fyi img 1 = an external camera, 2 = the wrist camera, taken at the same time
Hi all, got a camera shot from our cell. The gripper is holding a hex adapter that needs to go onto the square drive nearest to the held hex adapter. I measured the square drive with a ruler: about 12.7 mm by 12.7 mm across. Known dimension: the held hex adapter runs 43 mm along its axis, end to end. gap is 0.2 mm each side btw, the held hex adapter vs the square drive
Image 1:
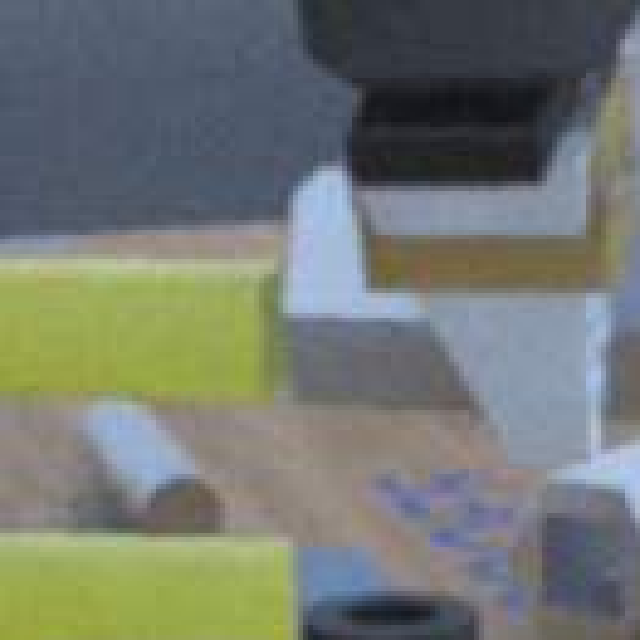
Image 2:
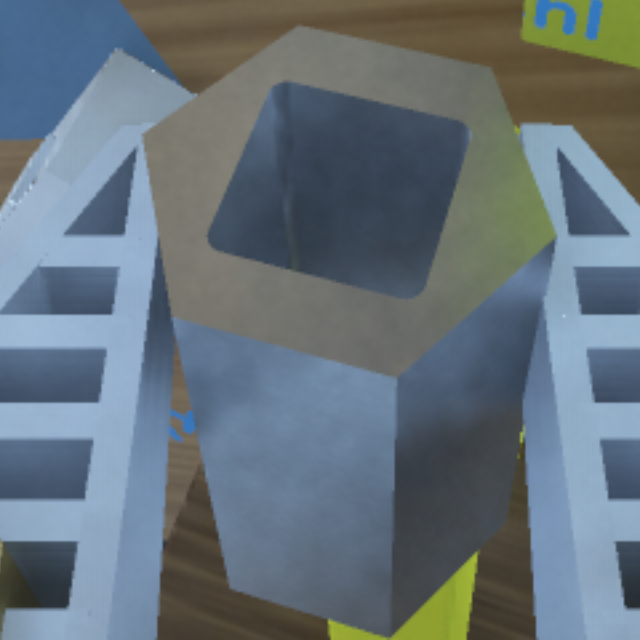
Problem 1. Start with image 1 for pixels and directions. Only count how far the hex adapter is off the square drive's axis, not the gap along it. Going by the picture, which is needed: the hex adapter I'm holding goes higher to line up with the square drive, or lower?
lower
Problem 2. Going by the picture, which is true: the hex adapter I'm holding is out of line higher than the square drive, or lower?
higher
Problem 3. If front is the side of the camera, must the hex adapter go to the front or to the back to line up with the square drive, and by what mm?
To the front, 2.7 mm.
